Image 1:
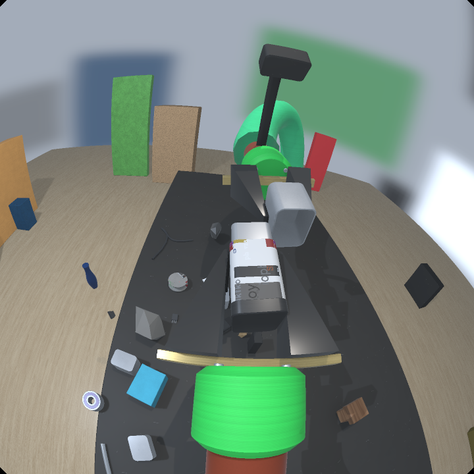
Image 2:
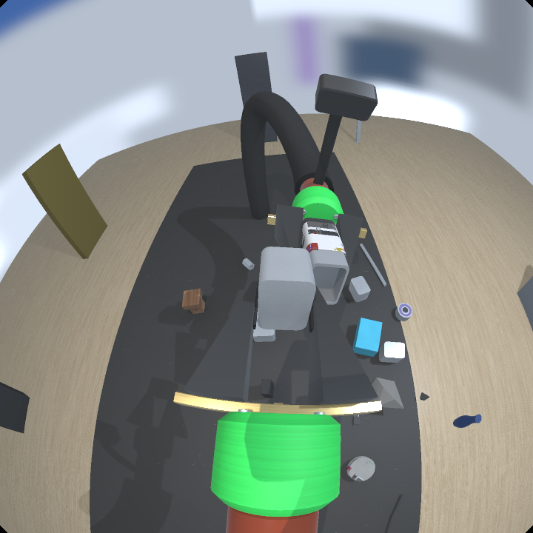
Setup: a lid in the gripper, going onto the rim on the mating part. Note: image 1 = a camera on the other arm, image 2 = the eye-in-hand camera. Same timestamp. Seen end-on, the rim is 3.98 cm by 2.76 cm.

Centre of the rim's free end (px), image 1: (249, 240)

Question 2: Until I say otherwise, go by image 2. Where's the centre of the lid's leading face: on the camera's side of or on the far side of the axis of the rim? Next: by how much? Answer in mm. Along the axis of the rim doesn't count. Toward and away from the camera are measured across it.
Camera's side, 17 mm

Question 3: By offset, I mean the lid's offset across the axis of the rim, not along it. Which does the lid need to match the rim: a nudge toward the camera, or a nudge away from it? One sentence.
It needs a nudge away from the camera.
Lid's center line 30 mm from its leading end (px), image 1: (283, 203)

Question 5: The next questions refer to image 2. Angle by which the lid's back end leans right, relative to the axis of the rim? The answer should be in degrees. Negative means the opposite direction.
1.3
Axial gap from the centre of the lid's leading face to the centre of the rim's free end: 1 mm

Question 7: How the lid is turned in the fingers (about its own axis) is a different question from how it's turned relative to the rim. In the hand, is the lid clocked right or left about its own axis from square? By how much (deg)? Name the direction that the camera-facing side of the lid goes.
0.0°
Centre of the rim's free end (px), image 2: (325, 285)
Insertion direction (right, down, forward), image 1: [0.04, 0.77, -0.64]

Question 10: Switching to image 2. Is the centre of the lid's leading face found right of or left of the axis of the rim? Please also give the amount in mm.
Left, 29 mm

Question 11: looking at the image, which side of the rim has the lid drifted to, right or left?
left
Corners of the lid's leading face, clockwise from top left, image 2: (261, 245), (310, 248), (301, 296), (260, 294)
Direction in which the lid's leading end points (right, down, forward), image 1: [0.07, 0.77, -0.64]
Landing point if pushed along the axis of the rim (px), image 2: (283, 272)
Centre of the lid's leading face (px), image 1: (291, 229)
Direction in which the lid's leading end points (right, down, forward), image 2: [0.03, -0.62, 0.78]
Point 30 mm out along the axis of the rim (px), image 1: (246, 213)
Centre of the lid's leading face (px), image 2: (283, 273)
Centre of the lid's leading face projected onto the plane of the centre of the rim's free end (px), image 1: (291, 231)
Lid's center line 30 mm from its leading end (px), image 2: (284, 306)
